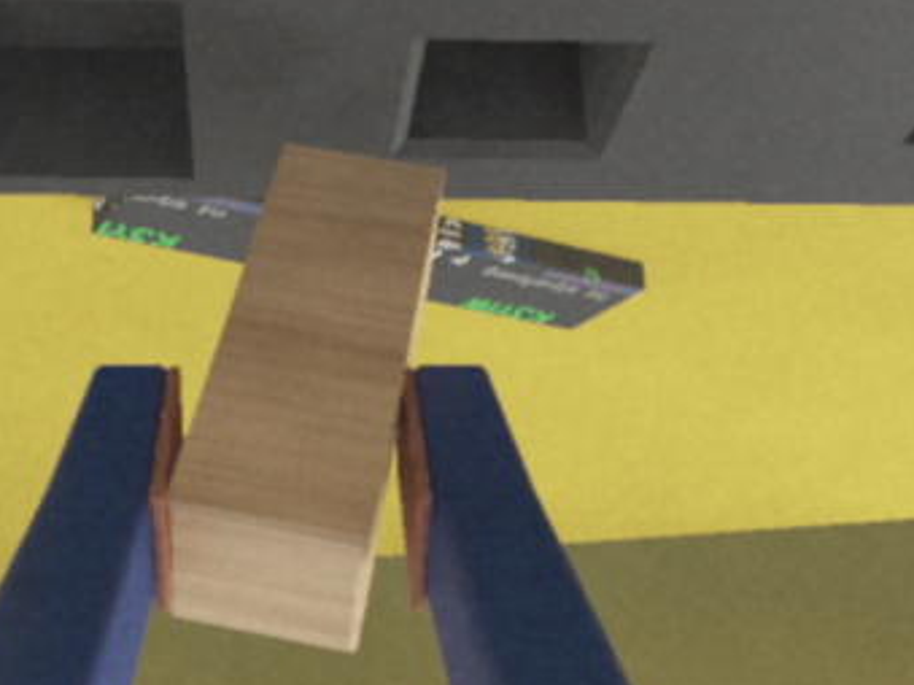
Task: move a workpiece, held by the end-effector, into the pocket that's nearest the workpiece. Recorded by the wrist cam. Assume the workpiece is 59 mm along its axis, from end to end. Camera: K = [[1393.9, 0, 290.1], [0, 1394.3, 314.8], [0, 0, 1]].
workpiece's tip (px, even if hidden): (359, 213)
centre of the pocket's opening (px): (513, 104)
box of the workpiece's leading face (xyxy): [285, 145, 439, 278]
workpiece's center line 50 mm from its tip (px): (281, 512)
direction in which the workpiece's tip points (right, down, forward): [0.20, -0.69, 0.69]
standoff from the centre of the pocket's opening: 13.8 mm
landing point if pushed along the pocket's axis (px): (357, 123)
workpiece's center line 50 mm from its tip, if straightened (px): (367, 590)
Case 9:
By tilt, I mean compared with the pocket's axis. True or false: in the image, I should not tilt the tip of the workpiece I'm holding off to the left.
False
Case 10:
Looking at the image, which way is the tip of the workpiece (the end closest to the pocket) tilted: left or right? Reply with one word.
right
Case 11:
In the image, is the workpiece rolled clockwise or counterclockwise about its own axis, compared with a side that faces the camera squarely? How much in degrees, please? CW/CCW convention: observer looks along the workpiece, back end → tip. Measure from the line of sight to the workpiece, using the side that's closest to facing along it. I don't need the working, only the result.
counterclockwise, 7 deg
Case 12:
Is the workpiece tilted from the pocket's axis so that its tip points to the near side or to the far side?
far side
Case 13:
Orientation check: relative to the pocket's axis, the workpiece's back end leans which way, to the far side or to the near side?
near side
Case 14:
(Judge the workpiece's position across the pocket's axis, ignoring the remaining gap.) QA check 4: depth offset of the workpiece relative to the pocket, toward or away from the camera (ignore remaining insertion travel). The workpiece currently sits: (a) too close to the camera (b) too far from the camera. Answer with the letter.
b
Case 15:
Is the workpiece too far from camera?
Yes
